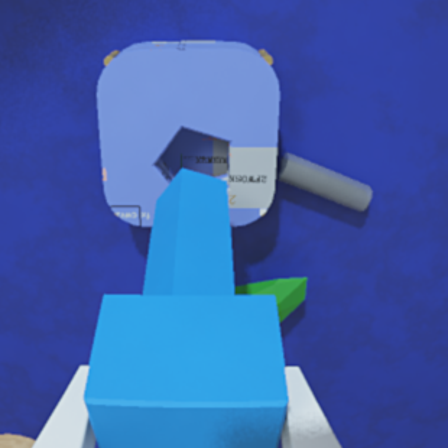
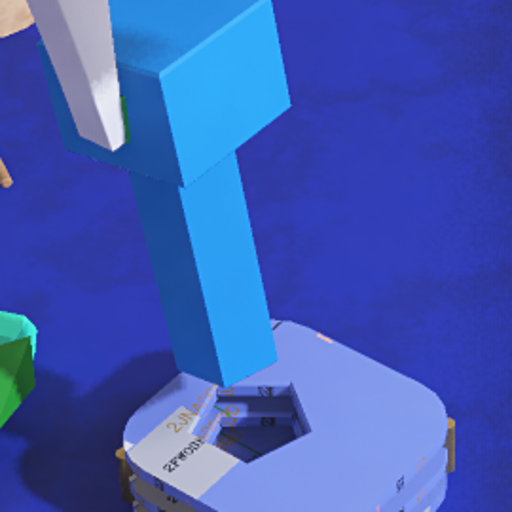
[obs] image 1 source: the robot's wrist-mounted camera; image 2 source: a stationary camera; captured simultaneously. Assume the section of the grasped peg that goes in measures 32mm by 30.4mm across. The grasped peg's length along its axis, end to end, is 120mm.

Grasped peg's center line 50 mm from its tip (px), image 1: (192, 276)
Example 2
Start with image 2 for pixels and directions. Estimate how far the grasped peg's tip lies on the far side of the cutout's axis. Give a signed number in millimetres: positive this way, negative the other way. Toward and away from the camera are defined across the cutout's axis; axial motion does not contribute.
4.7
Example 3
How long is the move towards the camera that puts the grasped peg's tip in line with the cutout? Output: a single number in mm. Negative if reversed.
4.7
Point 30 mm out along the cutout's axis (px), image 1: (194, 191)
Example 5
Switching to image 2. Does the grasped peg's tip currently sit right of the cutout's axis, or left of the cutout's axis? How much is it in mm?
Left, 4.9 mm
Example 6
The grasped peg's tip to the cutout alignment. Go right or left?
Right
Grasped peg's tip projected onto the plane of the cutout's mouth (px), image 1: (195, 179)
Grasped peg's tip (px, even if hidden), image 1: (195, 198)
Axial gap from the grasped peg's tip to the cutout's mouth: 22.1 mm
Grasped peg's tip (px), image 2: (229, 358)
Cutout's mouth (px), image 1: (195, 166)
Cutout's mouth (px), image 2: (250, 417)
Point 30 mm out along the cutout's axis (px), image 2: (244, 348)
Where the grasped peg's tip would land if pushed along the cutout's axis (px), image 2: (234, 408)
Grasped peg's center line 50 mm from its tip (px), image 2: (199, 225)
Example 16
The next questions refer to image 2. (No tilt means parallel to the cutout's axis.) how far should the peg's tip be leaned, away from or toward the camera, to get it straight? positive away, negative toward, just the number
+6°
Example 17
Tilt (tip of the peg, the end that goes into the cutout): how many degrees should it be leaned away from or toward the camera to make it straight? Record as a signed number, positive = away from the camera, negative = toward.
6°
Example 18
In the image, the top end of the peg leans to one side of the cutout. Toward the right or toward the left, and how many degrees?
Toward the left, 6°
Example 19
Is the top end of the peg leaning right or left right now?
Left
